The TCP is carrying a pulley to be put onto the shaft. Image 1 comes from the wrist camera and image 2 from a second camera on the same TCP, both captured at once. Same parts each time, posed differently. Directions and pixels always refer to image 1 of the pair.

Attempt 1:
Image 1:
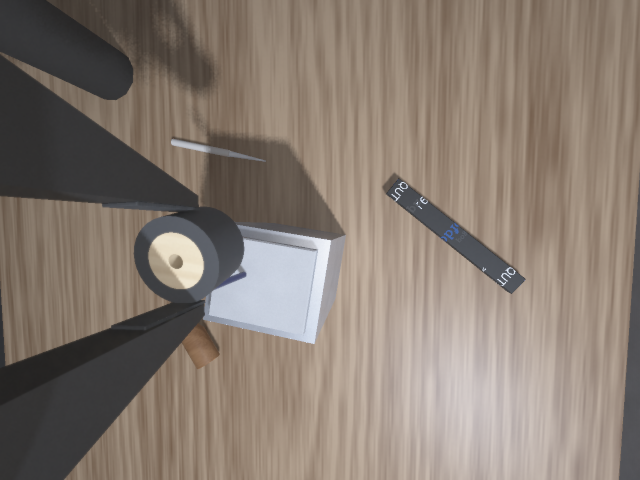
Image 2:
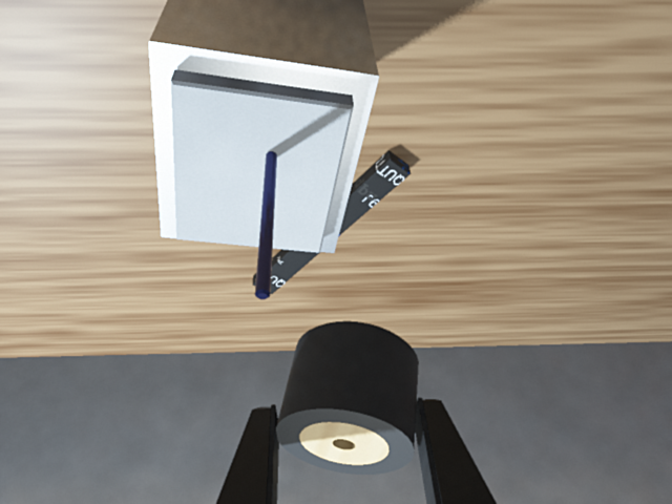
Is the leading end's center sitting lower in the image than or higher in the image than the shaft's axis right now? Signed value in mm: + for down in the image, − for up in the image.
-17.9
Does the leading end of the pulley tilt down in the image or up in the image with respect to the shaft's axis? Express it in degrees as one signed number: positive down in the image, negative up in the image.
-11
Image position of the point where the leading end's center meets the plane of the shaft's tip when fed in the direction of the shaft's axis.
[219, 243]

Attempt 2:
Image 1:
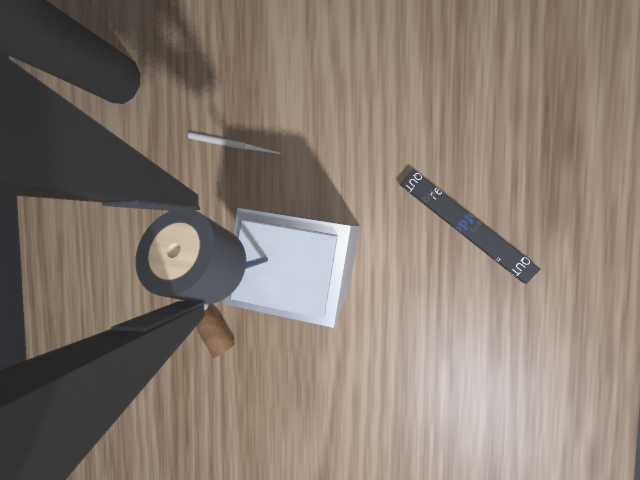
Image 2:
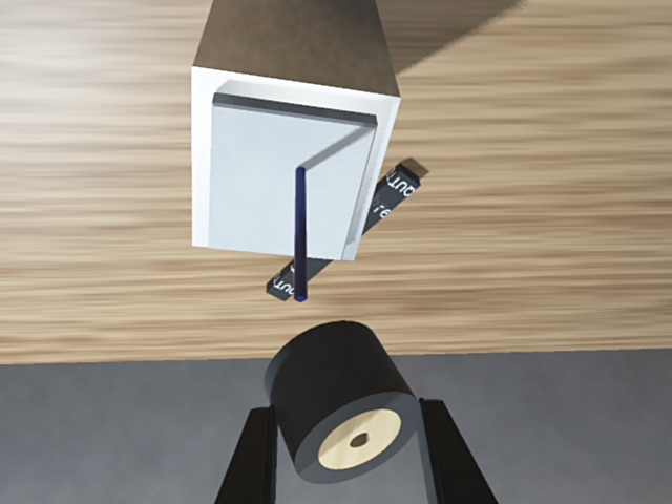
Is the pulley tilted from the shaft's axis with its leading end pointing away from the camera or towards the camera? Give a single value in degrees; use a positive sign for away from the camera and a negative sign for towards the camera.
0
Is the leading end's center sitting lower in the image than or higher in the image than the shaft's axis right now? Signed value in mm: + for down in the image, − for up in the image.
-3.6
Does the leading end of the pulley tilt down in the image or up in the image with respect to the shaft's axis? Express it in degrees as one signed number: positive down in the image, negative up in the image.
21
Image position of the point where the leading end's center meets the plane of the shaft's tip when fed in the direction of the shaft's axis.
[231, 261]

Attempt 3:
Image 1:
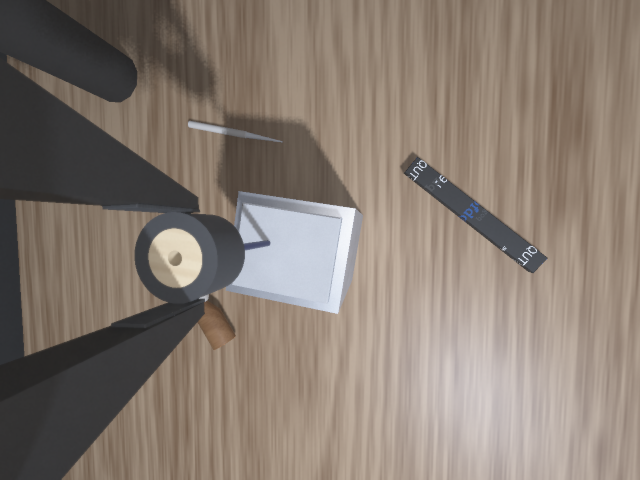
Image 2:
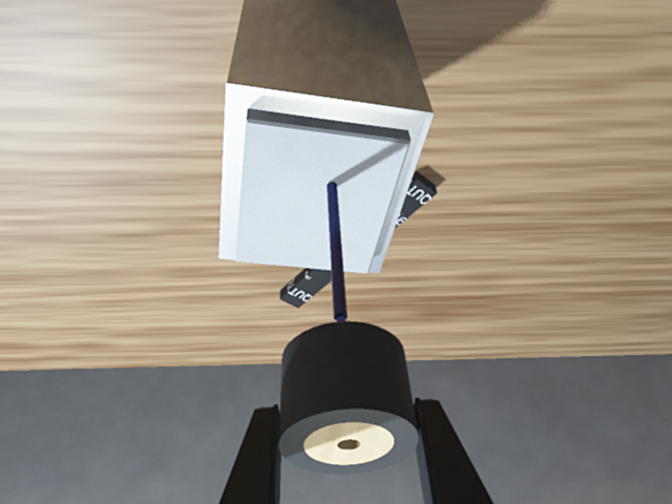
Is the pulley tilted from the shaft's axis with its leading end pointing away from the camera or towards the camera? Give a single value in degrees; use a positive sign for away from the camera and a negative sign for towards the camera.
0
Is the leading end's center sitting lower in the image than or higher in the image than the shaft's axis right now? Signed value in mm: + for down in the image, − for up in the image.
0.0
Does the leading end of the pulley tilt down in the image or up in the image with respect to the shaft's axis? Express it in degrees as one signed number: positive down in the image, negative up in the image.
0
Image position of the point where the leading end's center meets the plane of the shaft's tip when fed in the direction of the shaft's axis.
[223, 250]

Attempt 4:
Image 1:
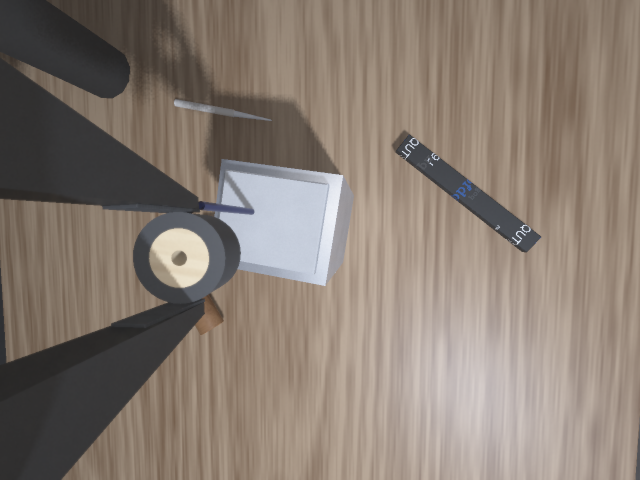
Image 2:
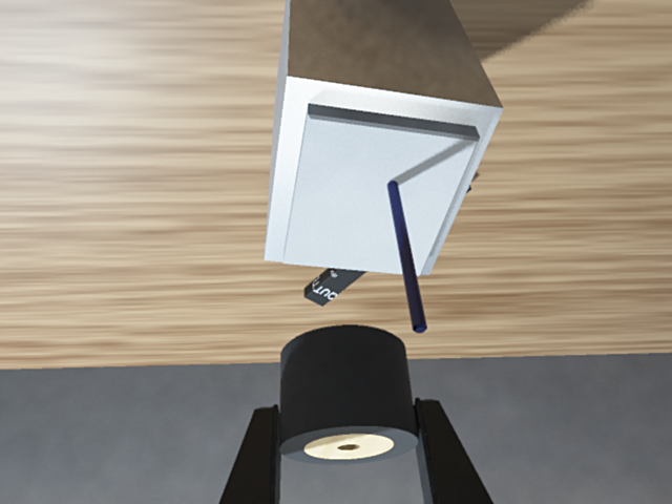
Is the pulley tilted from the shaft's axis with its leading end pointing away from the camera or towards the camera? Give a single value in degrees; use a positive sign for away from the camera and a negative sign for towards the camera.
10
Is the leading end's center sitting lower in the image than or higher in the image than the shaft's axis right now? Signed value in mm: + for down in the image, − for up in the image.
18.5
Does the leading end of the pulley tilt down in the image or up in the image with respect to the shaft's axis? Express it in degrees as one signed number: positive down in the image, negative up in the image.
0
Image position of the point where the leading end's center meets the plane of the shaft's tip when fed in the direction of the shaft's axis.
[207, 252]

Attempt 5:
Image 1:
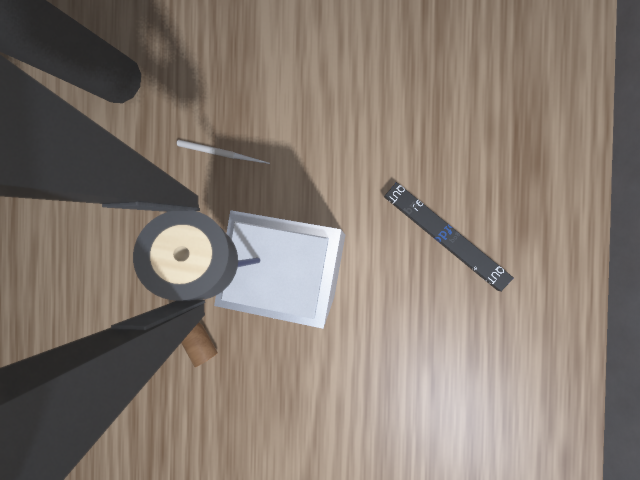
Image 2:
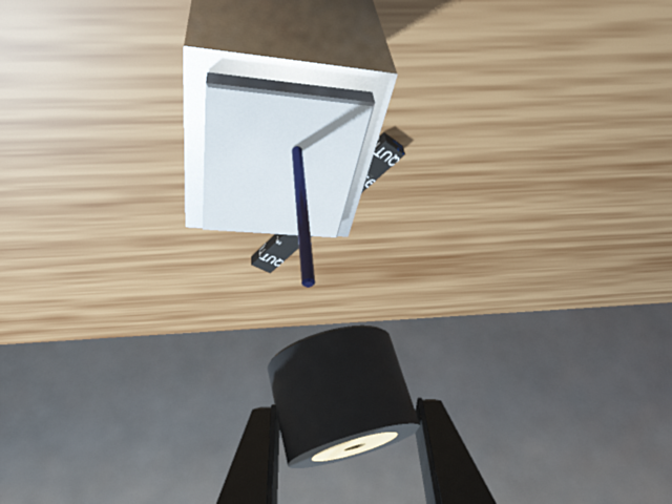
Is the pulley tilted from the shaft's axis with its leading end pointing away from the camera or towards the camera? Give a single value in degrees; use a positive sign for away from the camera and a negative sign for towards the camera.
13
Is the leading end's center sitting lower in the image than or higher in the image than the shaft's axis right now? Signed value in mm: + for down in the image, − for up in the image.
-3.3
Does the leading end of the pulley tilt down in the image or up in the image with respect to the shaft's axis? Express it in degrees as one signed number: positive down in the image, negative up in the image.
8
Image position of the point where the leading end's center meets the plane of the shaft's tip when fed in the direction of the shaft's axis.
[221, 259]

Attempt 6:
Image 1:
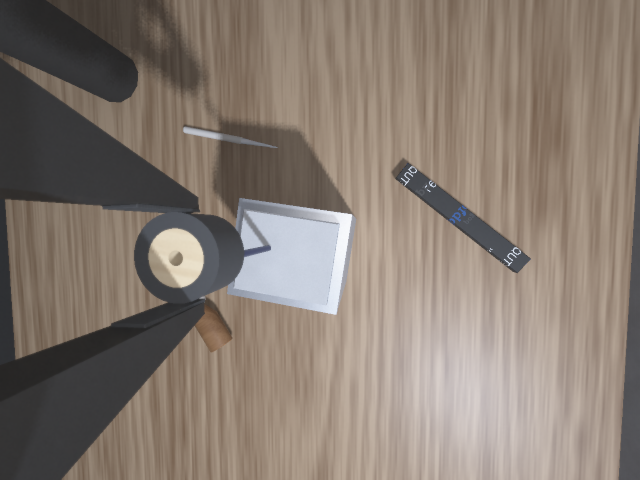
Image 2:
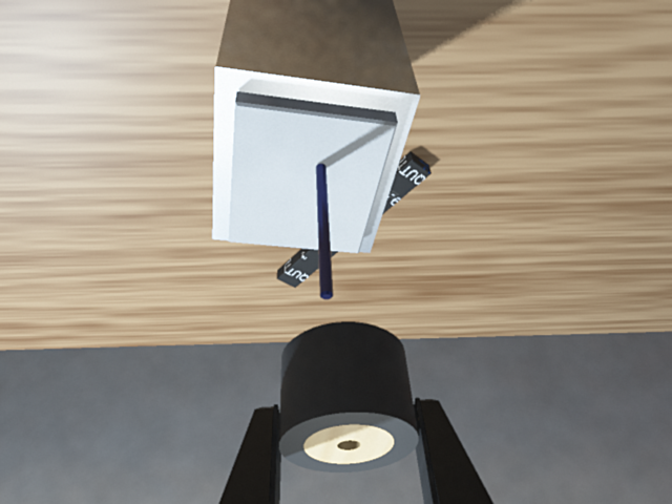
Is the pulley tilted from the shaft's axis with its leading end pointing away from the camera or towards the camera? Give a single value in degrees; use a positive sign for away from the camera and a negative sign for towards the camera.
0
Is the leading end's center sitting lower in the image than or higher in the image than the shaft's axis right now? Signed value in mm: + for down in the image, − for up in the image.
-3.4
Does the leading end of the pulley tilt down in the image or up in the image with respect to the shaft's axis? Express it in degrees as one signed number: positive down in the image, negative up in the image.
0
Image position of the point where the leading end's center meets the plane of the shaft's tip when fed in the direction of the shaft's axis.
[229, 249]
